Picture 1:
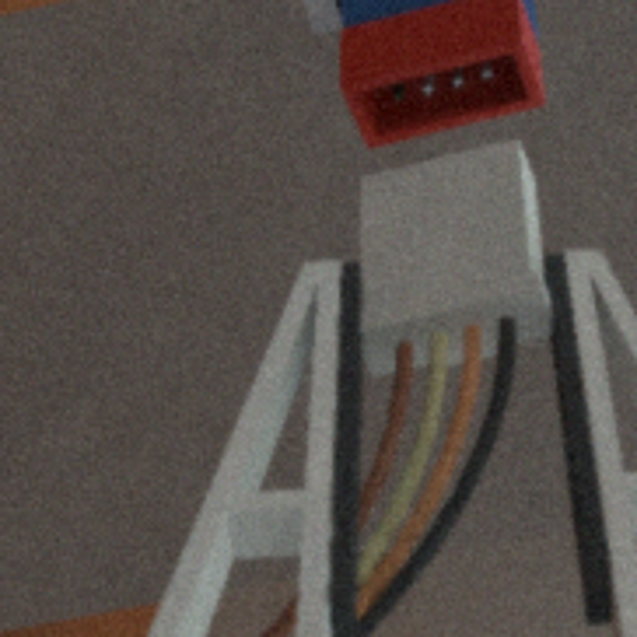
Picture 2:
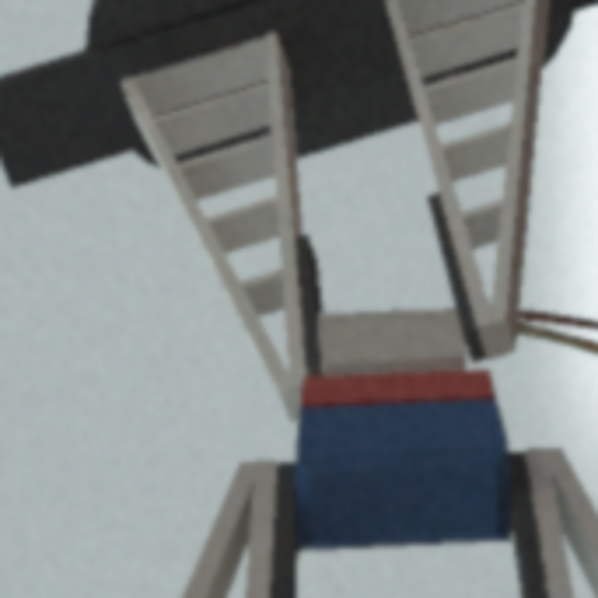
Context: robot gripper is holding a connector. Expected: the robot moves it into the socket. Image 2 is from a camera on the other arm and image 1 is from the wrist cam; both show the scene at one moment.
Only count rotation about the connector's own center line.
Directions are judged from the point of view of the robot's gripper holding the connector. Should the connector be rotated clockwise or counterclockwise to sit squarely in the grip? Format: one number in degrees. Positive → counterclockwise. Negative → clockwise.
-15.9

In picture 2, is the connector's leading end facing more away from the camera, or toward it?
toward
